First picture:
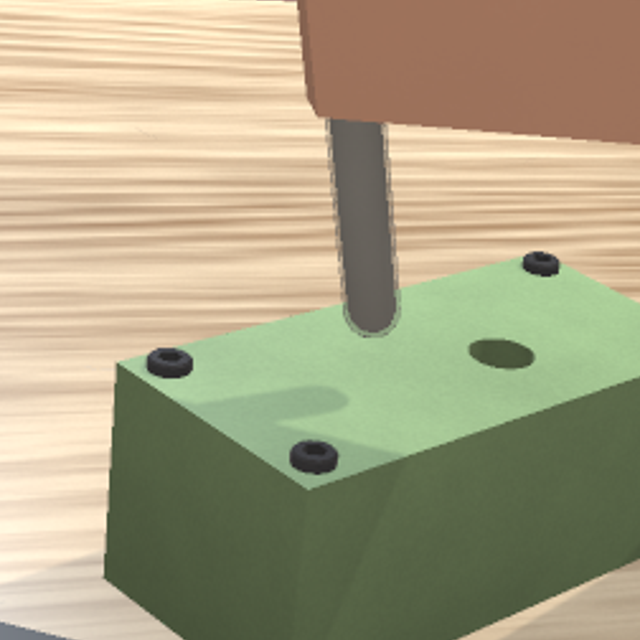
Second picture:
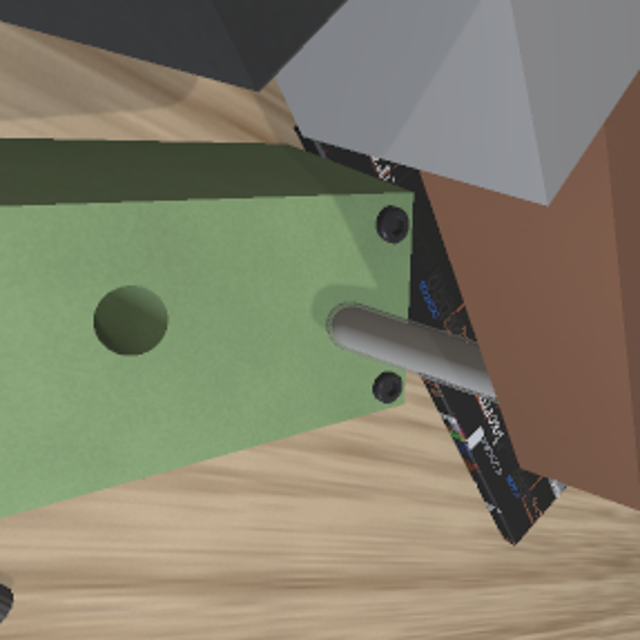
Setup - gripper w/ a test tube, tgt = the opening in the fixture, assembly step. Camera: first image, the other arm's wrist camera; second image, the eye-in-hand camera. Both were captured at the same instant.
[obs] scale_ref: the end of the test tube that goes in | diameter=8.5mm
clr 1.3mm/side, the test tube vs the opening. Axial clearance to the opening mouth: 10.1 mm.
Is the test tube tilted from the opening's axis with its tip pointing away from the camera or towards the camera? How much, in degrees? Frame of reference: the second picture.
towards, 11.2 degrees
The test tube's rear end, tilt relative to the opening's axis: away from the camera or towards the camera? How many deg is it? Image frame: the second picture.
away, 11.2 degrees
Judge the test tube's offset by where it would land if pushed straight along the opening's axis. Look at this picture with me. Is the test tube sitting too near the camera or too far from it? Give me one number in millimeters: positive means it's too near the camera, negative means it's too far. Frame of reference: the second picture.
-23.6 mm
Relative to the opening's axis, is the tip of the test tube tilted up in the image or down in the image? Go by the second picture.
down
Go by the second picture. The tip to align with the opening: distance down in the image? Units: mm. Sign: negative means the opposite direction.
15.5
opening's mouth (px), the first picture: (501, 353)
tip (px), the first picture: (374, 333)
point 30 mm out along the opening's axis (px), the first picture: (527, 181)
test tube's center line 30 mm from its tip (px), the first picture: (358, 158)
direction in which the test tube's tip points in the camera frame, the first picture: [-0.02, 0.81, 0.59]
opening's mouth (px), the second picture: (132, 321)
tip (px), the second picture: (332, 320)
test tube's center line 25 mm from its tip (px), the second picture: (457, 362)
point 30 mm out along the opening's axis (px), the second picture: (254, 392)
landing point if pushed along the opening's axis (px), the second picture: (295, 301)
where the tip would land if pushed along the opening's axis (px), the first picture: (366, 392)
